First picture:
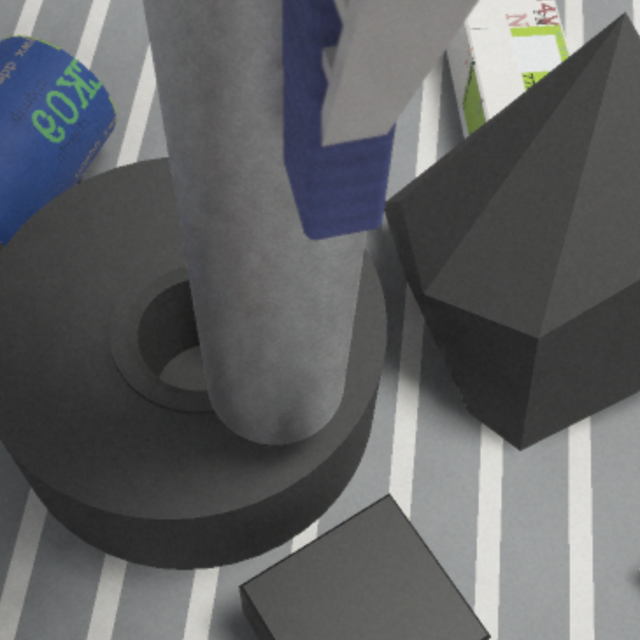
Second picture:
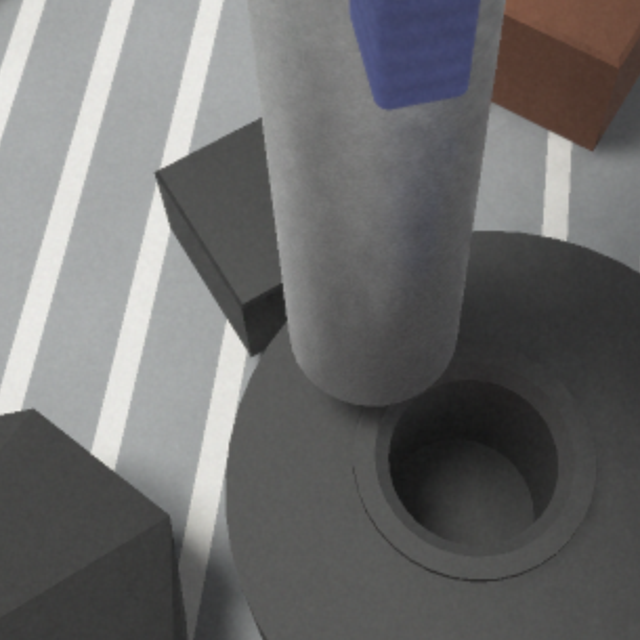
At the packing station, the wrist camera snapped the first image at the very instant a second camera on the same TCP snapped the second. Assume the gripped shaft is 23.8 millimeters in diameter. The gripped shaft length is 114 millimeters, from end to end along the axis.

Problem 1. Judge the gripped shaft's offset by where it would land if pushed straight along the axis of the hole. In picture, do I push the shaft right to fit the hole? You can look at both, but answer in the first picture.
No

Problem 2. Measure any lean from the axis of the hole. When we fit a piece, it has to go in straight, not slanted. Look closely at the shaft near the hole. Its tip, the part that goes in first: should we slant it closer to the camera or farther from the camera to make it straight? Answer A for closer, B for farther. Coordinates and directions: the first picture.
A

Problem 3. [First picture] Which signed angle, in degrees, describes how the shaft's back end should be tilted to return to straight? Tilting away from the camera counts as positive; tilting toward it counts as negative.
+2.6°

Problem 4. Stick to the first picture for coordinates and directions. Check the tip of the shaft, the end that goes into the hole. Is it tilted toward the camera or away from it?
Away from it

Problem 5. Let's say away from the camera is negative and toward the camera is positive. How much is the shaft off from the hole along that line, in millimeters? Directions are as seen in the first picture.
+17.0 mm

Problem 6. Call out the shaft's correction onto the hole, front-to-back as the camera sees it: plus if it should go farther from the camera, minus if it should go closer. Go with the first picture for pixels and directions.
+17.0 mm
